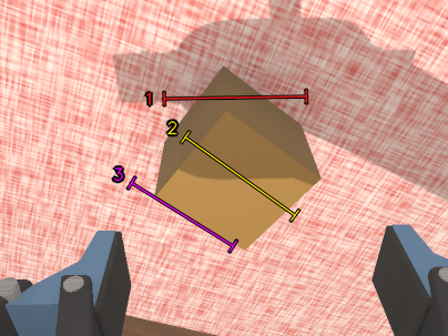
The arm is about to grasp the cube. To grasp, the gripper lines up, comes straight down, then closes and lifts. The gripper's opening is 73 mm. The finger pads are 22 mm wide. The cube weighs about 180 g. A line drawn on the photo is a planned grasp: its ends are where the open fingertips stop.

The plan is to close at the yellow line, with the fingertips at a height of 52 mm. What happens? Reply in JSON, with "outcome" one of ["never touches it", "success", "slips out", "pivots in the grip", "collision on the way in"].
{"outcome": "success"}
